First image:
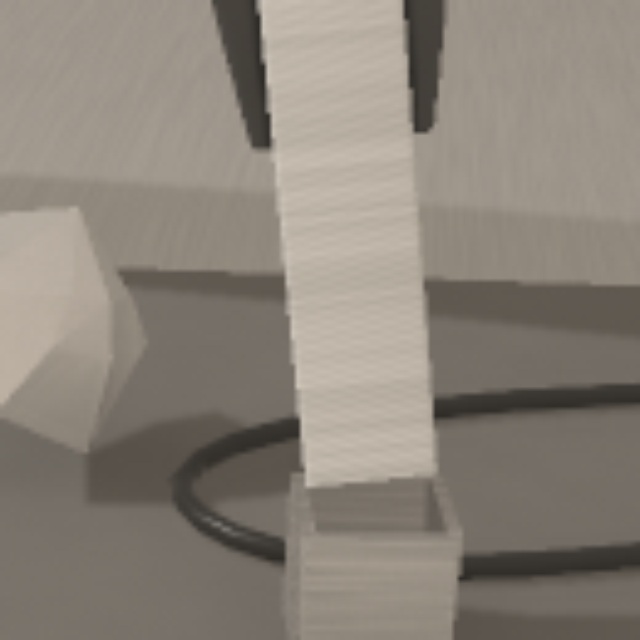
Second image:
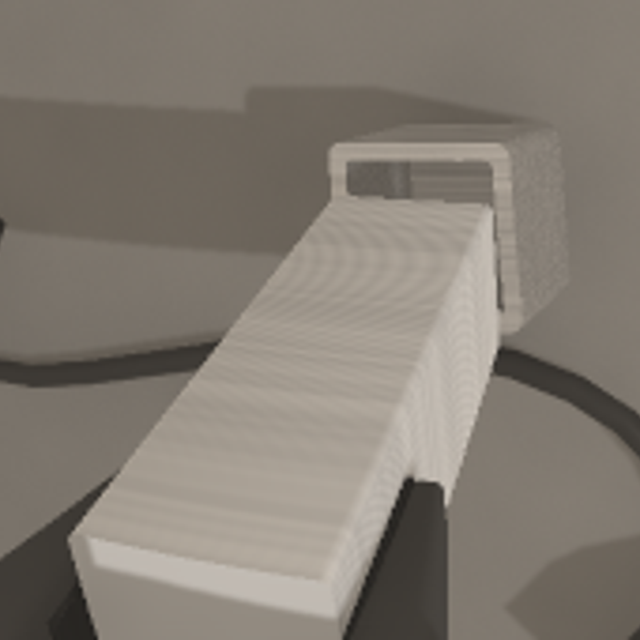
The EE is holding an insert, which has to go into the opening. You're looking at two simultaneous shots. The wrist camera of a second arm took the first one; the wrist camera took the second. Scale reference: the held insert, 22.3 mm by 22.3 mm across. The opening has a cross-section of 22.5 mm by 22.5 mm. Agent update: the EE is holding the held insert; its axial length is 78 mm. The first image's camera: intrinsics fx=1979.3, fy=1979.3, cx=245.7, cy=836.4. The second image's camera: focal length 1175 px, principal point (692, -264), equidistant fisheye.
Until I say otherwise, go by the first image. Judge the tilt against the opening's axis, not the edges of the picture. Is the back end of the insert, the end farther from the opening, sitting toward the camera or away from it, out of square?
Away from it

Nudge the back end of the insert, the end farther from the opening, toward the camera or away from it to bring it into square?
Toward the camera

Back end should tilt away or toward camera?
toward

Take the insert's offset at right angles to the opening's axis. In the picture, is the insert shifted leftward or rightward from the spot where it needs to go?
It's shifted leftward.

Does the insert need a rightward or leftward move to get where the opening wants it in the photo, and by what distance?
Rightward, 1.4 mm

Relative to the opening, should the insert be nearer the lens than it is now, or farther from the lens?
Nearer

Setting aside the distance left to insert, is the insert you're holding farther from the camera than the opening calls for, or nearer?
Farther

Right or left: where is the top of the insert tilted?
left

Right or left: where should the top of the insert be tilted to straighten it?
right

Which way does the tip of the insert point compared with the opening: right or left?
Right
